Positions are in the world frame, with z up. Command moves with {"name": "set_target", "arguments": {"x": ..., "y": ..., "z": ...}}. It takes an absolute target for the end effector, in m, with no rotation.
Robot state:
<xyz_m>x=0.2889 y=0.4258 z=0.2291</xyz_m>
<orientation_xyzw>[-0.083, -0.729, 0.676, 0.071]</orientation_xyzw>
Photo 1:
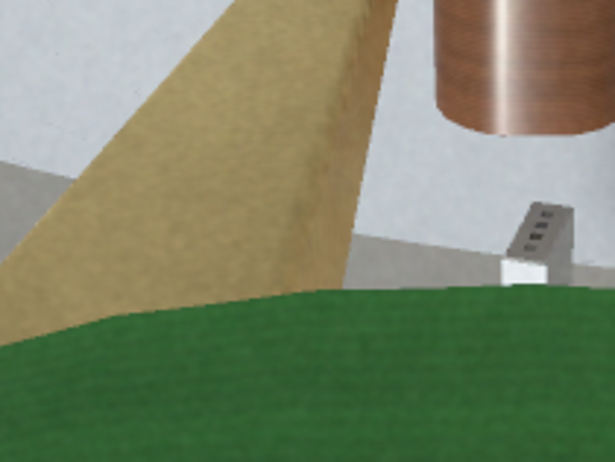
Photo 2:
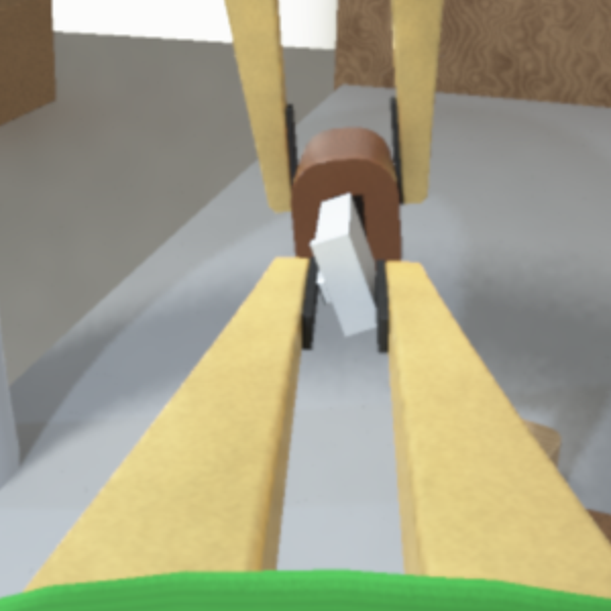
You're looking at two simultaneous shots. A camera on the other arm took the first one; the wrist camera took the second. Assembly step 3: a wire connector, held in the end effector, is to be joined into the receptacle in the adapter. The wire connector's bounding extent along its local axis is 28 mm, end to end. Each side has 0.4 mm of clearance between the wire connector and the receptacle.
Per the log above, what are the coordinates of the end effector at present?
x=0.2889 y=0.4258 z=0.2291
